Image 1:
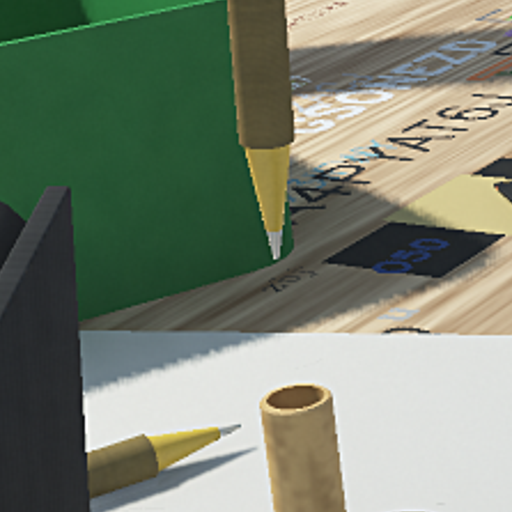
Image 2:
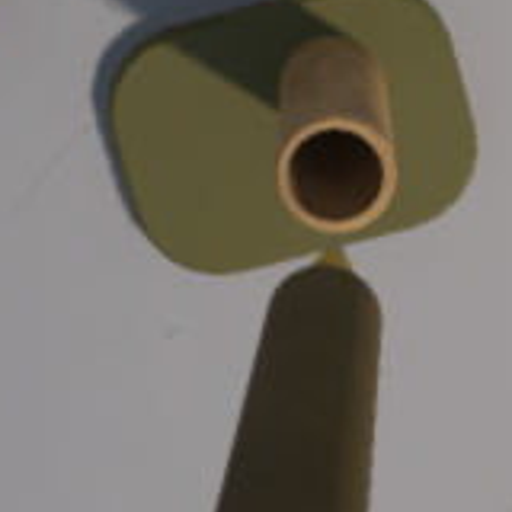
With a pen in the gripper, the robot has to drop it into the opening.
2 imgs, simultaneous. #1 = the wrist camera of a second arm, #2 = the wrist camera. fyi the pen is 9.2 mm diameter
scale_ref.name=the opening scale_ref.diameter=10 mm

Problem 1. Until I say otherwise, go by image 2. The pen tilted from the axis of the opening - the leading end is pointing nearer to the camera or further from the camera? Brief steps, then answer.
If it were straight, the pen would be seen about 20° from end-on
It's seen about 16° from end-on
Its rear end leans 20 - 16 = 4° nearer to the camera, so its leading end points further from the camera
=> further
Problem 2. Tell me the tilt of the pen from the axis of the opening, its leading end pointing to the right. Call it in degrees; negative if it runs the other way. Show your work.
Leading end at (336, 246)
50 mm back along its center line: (300, 462)
If it were straight, that would be at (342, 506)
The difference has a component of 40.1 px to the left
At about 15.44 px/mm, that's 40.1 / 15.44 = 2.6 mm
Its rear end leans asin(2.6 / 50) = 3° that way, so its leading end points to the right
=> +3
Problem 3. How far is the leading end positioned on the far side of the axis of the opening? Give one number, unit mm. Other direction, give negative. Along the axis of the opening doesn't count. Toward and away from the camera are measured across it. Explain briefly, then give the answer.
Image 2: leading end at (336, 246), opening at (335, 175)
Image 1: leading end at (276, 257), opening at (295, 397)
Let g be the gap along the axis, d the offset away from image 2's camera, and s the offset to the right in image 2
s ≈ 0.0 mm
In image 2 it looks 6.3 mm out along the axis: 0.3 g + 0.95 d = 6.3
In image 1 it looks 23.4 mm out along the axis: 0.92 g + 0.39 d + 0.05 s = 23.4
Solving: g = 26.1 mm, d = -1.6 mm
=> -1.6
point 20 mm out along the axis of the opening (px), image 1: (281, 289)
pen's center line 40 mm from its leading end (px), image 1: (258, 27)
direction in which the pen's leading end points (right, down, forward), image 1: [0.04, 0.93, 0.36]
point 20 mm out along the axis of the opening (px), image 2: (336, 240)
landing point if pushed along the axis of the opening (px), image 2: (334, 160)
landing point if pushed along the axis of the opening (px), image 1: (294, 401)
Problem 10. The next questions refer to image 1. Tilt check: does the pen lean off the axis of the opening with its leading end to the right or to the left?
left
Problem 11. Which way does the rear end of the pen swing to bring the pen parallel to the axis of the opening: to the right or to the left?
left
